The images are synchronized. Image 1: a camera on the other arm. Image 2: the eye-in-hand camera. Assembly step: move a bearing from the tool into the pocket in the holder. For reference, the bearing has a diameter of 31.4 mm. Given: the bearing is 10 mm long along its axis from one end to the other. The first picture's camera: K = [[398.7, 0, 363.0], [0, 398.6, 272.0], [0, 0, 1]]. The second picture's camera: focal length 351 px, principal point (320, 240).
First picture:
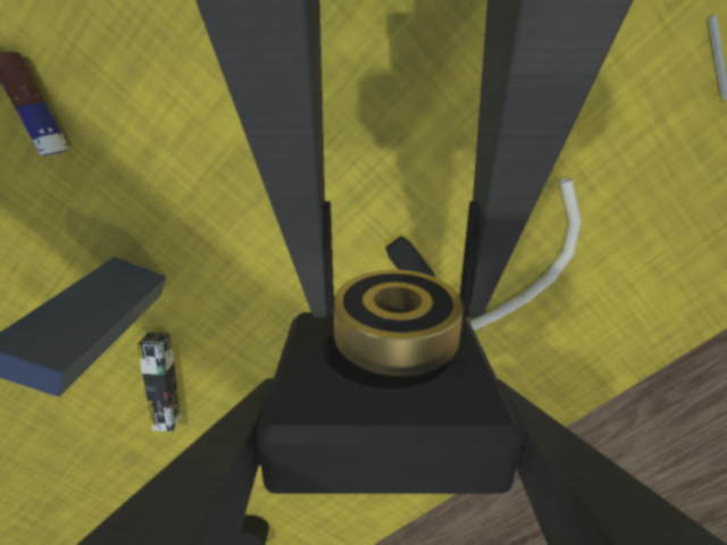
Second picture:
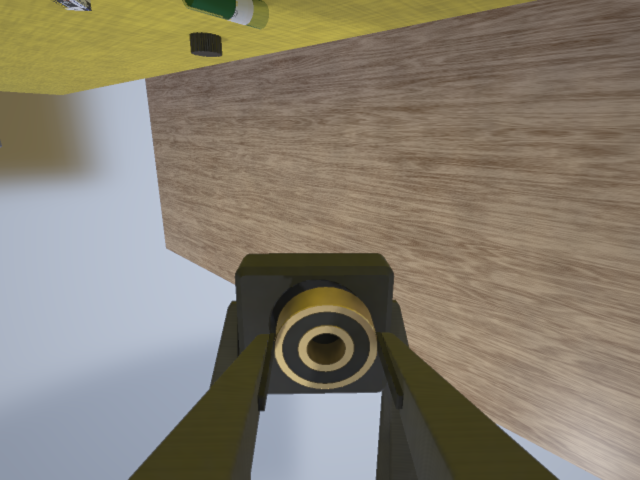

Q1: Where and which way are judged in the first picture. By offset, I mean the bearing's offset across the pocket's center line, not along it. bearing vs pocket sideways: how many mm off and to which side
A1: 2.2 mm, right

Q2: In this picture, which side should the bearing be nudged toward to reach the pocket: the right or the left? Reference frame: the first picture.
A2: It should be nudged toward the left.

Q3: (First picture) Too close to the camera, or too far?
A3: Too far.

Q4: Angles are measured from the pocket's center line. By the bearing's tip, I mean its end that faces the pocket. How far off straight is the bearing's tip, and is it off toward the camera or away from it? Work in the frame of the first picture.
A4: 5.2°, away from the camera
